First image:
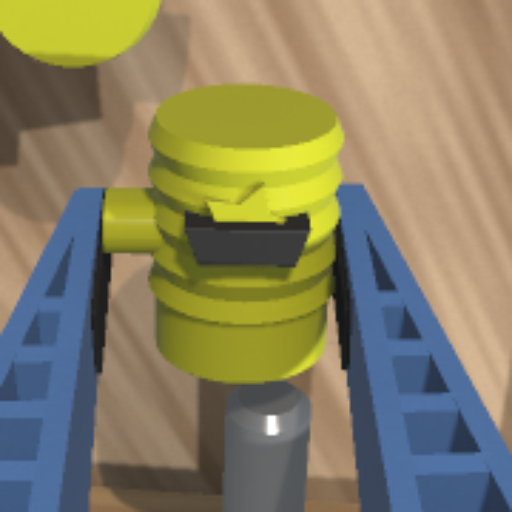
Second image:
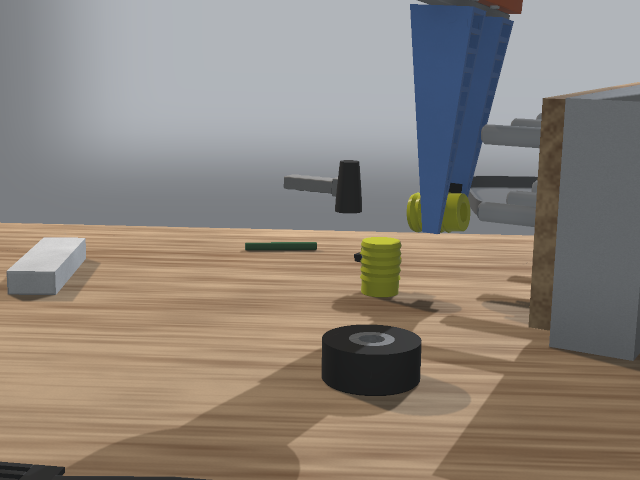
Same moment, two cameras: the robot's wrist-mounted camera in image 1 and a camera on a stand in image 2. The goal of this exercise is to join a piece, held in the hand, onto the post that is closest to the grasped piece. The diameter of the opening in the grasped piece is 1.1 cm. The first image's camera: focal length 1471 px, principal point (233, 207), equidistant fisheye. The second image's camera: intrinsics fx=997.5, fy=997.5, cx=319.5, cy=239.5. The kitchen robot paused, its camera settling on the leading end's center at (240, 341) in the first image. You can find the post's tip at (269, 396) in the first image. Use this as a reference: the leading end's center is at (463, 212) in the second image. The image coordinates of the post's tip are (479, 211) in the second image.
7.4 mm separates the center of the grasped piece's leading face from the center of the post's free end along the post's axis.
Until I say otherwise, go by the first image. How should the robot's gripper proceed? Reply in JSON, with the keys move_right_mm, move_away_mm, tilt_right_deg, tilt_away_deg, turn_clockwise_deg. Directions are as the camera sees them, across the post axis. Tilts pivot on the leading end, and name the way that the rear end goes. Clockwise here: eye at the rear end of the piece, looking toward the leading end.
{"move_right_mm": 3.7, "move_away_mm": -1.1, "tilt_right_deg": 0, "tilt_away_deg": -6, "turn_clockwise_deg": 0}
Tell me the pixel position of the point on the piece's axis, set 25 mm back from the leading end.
(245, 147)
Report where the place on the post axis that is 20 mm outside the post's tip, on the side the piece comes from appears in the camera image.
(275, 258)
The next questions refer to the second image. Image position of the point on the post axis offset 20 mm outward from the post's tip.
(444, 207)
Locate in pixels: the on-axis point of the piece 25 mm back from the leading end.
(420, 212)
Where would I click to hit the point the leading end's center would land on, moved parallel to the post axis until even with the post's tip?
(476, 213)
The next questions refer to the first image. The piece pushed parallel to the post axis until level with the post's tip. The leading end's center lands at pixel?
(239, 389)
